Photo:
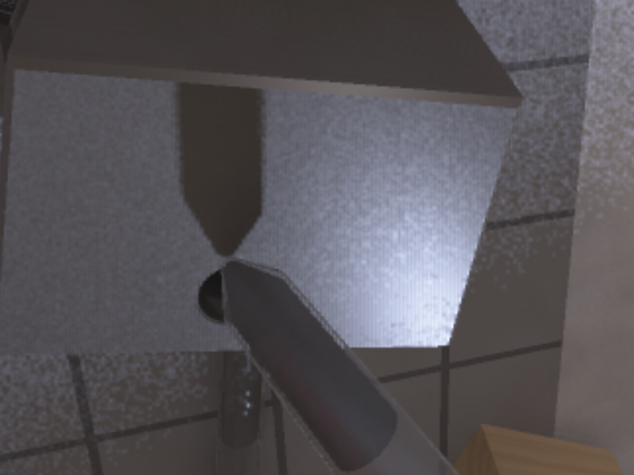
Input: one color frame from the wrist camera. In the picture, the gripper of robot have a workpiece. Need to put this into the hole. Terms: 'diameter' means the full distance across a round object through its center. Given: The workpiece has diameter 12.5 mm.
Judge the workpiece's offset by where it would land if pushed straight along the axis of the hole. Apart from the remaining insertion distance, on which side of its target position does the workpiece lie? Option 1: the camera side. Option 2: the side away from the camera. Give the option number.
1

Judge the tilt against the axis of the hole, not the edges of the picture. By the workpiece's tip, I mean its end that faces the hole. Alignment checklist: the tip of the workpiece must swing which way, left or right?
right

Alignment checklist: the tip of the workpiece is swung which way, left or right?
left

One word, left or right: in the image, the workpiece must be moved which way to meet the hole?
right

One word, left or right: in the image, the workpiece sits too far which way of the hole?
left
